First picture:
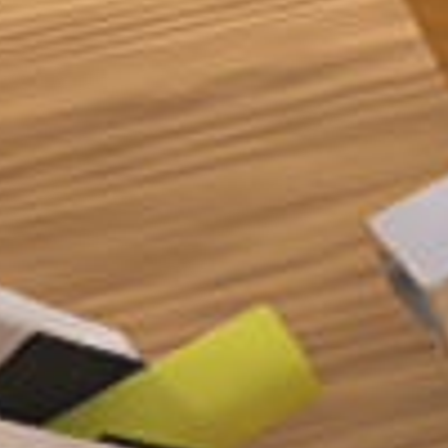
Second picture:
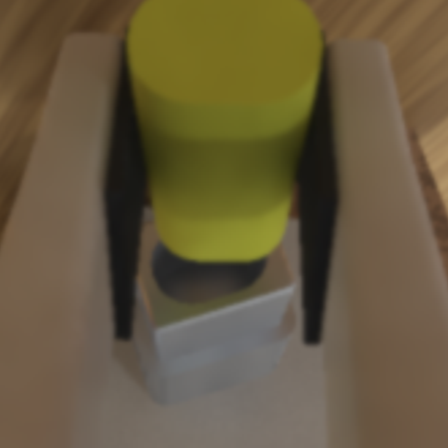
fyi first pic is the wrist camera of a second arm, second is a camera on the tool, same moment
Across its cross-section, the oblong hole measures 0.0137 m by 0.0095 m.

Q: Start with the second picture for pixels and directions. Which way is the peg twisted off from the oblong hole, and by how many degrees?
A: Clockwise, 19.5°
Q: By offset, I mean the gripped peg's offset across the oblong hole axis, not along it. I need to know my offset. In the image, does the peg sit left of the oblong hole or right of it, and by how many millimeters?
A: Right of it, 0.8 mm
